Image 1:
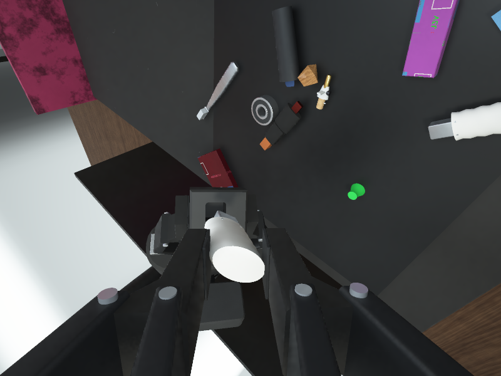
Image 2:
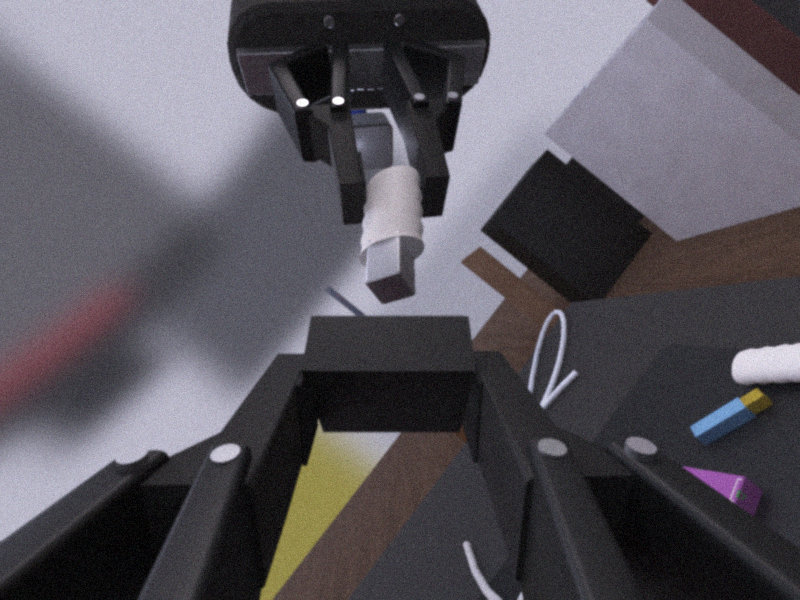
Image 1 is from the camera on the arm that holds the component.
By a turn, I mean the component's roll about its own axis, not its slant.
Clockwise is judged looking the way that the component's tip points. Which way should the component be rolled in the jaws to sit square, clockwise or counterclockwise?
counterclockwise
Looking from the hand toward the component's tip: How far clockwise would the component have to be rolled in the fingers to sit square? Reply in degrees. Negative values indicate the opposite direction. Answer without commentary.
-27
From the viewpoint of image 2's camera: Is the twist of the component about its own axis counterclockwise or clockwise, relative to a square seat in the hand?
counterclockwise
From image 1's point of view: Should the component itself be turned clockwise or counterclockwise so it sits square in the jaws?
counterclockwise
